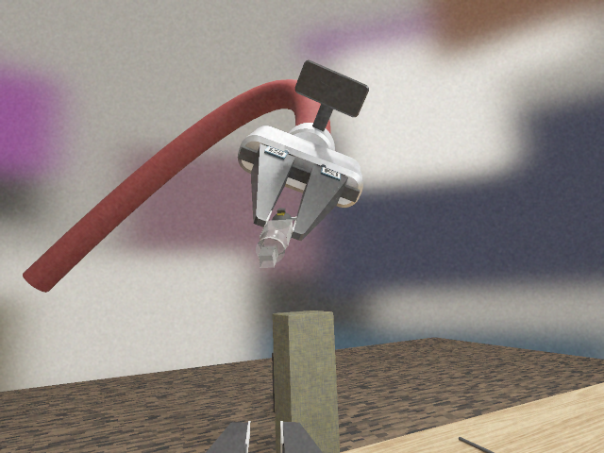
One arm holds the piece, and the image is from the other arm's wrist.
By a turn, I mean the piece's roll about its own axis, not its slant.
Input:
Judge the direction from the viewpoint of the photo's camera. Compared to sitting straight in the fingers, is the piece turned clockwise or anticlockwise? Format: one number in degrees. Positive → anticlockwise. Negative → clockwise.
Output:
25
